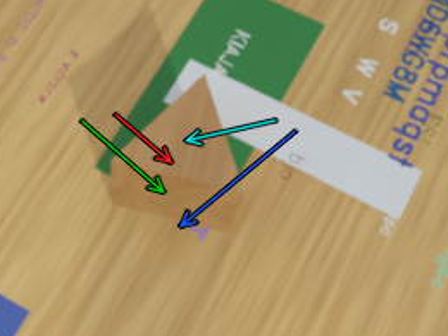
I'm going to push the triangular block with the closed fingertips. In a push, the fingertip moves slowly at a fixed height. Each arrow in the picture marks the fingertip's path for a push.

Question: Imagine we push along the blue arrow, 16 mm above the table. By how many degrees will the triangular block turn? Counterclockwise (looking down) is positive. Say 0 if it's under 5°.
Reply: -53
